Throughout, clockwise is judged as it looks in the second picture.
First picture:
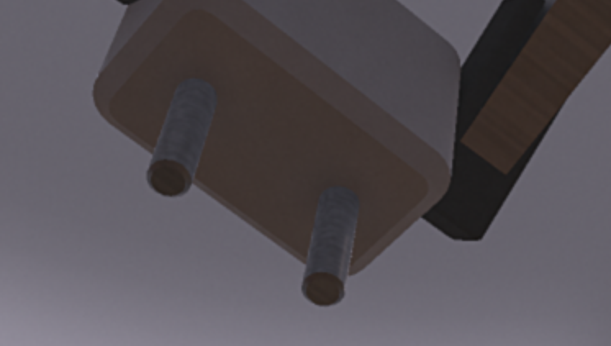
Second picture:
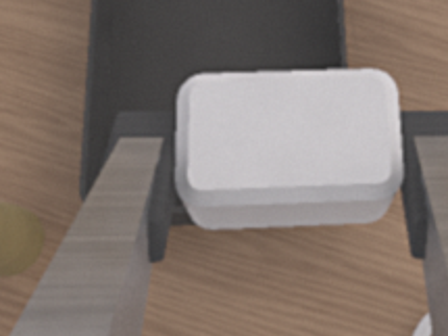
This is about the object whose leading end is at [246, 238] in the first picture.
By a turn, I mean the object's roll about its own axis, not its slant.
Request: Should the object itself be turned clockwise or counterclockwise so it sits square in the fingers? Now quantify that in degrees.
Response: clockwise, 2 degrees

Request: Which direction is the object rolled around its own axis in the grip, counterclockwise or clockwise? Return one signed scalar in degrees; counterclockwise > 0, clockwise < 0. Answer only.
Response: 2

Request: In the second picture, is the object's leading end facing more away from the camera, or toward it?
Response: away
